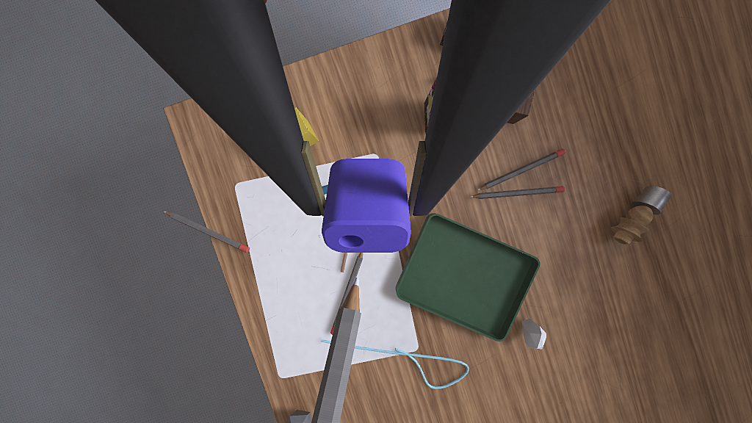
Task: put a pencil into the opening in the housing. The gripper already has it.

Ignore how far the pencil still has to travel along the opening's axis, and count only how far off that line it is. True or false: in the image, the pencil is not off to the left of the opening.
True
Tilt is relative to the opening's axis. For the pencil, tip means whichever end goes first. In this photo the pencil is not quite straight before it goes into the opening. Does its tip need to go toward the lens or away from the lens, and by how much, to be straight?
Away from the lens, 6°
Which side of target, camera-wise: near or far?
Far.
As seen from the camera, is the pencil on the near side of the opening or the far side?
far
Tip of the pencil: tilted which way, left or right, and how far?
10° to the right
